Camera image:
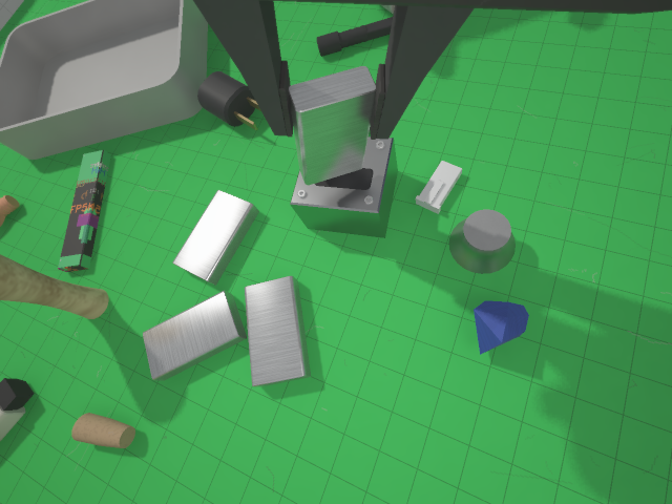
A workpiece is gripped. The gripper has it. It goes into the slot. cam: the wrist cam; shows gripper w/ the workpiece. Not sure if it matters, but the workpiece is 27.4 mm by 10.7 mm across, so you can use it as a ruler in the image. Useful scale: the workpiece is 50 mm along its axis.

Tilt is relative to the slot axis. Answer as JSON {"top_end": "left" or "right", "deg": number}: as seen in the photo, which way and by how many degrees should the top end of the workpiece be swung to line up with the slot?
{"top_end": "left", "deg": 12}
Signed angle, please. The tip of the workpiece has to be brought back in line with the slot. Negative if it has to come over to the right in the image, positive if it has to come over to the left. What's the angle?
-12°
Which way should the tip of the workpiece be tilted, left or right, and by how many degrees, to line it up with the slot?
Right, 12 degrees
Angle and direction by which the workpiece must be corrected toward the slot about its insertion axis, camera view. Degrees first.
32° clockwise
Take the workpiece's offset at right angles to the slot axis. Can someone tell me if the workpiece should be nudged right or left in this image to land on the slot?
It should be nudged right.
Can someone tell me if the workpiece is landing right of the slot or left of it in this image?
It's landing left of it.
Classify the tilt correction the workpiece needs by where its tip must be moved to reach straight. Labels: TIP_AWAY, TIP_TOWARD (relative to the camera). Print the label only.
TIP_TOWARD
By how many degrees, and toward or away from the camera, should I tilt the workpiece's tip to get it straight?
8 degrees, toward the camera.
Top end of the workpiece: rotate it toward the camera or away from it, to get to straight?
Away
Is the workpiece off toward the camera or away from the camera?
toward the camera
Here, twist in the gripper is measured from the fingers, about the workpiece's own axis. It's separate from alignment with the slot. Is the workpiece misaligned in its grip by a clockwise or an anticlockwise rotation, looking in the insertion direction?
Anticlockwise
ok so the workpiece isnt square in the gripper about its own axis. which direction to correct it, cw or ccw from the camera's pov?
cw
